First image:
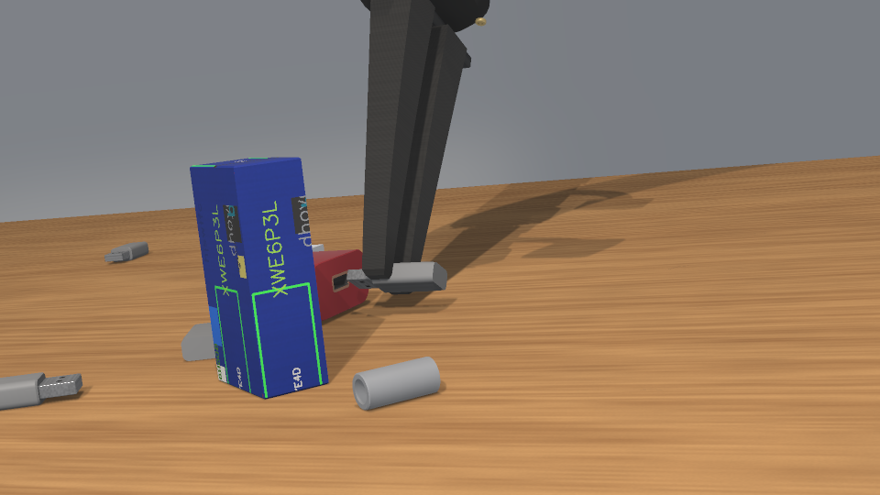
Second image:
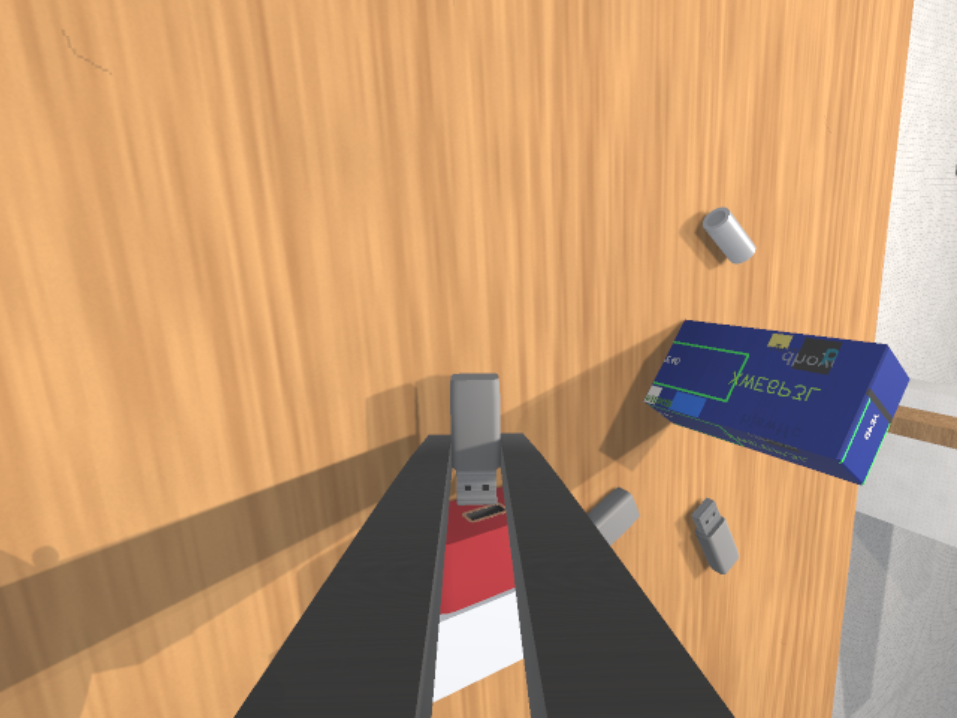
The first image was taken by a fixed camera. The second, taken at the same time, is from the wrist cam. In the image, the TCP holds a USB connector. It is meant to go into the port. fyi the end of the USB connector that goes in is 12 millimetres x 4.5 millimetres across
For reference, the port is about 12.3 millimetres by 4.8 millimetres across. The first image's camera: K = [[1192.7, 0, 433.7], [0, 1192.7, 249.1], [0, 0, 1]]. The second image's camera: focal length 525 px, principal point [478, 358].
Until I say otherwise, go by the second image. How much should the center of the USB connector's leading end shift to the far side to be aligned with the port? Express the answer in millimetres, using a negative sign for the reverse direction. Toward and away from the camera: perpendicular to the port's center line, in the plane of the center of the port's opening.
+1.7

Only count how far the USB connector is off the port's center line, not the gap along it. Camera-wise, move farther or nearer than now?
Farther

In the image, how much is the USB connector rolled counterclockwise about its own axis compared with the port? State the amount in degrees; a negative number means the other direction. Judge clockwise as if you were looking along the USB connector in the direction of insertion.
-30

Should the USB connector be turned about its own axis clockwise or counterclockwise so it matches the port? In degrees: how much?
30° counterclockwise

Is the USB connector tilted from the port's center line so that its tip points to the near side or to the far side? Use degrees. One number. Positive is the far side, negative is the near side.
0
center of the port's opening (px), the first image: [340, 281]
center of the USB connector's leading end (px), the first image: [353, 279]
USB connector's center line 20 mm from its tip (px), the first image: [396, 277]
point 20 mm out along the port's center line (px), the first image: [383, 279]
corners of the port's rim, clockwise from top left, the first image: [332, 278], [346, 273], [348, 284], [334, 290]
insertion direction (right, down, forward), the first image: [-0.91, 0.04, 0.41]
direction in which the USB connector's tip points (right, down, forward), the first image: [-0.91, 0.04, 0.41]
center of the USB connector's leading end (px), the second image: [477, 501]
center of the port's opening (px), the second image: [485, 512]
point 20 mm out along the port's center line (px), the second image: [484, 451]
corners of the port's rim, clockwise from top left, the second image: [464, 514], [498, 504], [506, 510], [472, 520]
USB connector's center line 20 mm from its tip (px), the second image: [475, 439]
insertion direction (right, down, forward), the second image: [0.02, 0.98, 0.20]
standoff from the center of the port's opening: 4.4 mm
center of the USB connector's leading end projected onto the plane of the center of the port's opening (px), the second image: [477, 515]
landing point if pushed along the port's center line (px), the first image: [344, 279]

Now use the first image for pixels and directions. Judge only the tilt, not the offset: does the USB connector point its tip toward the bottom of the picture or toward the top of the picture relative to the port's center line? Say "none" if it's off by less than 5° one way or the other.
none
